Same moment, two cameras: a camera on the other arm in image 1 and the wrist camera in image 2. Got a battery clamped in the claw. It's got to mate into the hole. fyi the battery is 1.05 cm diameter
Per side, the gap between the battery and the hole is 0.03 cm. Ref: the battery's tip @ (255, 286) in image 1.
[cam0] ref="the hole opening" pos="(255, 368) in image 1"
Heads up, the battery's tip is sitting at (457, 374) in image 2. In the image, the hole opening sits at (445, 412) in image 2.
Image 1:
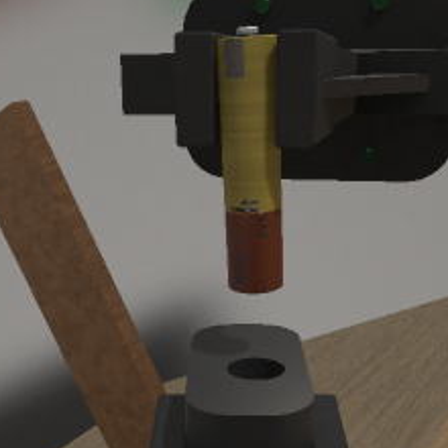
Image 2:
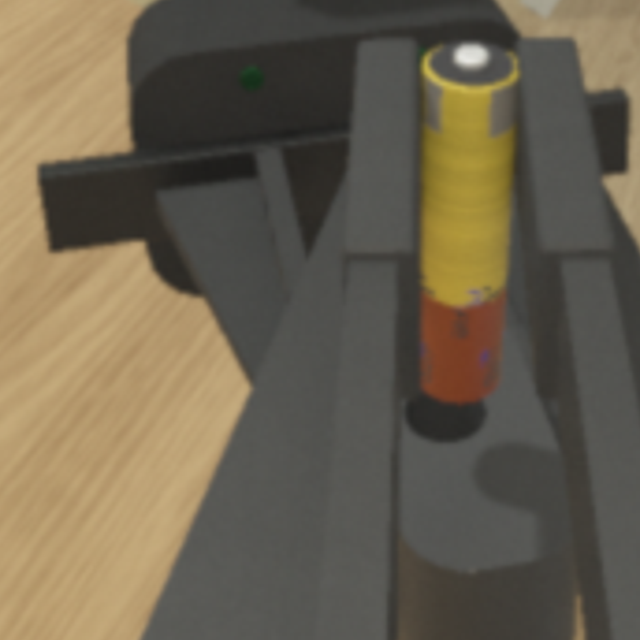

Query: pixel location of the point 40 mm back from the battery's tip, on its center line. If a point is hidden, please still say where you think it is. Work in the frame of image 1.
(248, 61)
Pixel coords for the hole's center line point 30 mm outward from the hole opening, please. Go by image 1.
(257, 208)
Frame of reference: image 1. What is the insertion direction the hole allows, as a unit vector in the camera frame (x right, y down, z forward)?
[0.02, 0.92, 0.38]
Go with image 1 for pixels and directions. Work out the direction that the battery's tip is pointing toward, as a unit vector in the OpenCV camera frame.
[0.06, 0.93, 0.38]
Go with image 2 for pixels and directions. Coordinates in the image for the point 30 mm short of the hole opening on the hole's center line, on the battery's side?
(441, 228)
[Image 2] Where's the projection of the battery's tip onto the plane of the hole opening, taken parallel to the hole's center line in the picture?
(458, 456)
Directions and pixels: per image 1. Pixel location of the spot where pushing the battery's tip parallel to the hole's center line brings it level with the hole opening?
(255, 353)
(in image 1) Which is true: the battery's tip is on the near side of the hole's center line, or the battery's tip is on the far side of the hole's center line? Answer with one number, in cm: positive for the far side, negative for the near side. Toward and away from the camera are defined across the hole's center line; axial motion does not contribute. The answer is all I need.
0.8
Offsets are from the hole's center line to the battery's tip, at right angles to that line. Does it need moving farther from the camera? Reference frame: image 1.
No.
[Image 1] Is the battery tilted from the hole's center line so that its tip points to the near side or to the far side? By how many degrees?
0°
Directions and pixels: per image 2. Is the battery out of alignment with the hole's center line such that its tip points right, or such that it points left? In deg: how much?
left, 3°
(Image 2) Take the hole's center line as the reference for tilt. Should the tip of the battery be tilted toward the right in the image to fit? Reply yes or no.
yes
